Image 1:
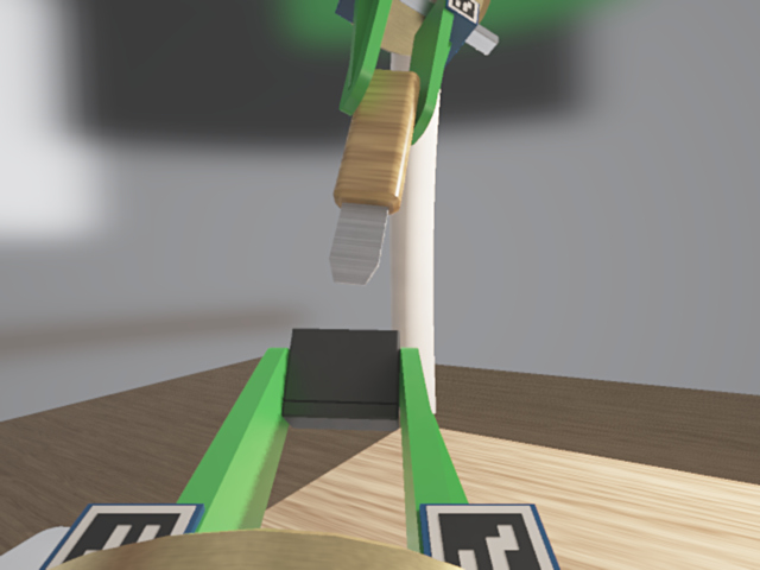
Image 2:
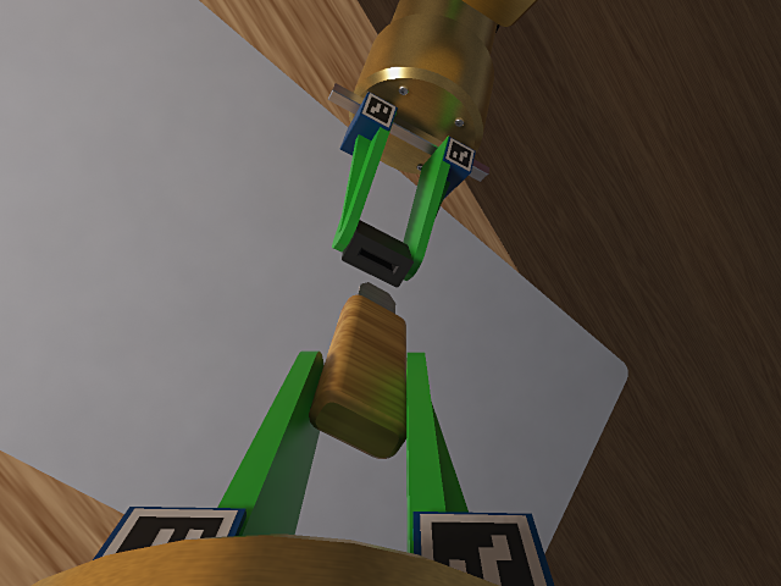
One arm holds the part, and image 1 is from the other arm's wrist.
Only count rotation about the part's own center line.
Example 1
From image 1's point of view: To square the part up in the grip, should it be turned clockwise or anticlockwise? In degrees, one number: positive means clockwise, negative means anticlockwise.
+30

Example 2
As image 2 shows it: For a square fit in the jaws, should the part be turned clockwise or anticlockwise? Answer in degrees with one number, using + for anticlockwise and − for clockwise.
+30
